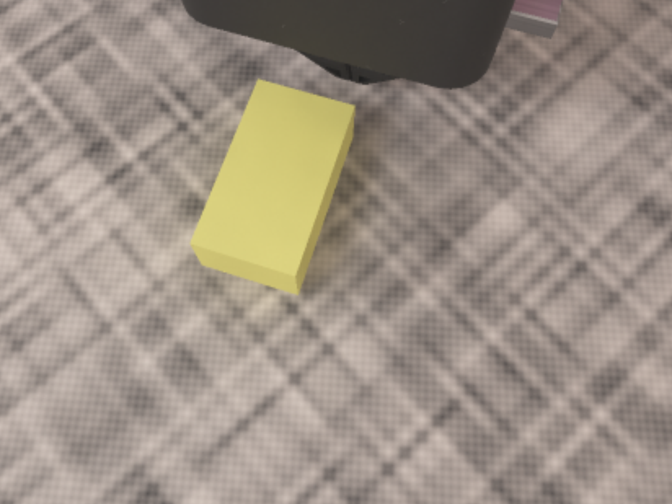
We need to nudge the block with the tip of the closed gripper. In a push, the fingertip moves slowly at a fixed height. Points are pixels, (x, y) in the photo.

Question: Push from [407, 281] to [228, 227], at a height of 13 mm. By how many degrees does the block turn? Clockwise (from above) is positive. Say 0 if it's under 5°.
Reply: 48

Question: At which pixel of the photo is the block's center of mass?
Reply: [277, 186]

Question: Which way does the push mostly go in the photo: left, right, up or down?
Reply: left
